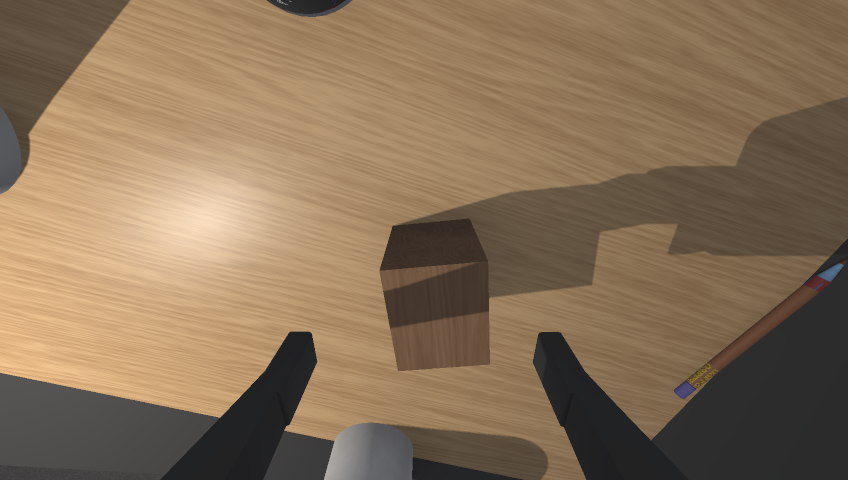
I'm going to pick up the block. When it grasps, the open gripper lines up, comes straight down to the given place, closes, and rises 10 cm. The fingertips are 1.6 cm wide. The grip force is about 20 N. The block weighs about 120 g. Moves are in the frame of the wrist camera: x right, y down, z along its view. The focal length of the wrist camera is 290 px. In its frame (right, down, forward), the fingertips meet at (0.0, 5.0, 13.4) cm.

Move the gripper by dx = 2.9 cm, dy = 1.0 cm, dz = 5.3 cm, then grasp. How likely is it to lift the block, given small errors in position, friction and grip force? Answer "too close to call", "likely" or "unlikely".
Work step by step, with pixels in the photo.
Open fingertips: (390, 332) and (547, 333)
Their height above the table: 3.1 cm
Way in: clear.
The fingers overlap it by 2.9 cm from their tips.
They meet a corner or a slope.
That's too steep for friction to hold.
Answer: unlikely

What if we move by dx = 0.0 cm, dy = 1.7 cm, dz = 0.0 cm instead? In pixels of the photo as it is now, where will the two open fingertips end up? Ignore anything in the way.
(315, 384) and (534, 385)

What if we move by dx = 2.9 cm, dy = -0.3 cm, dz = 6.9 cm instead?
(393, 307) and (538, 307)
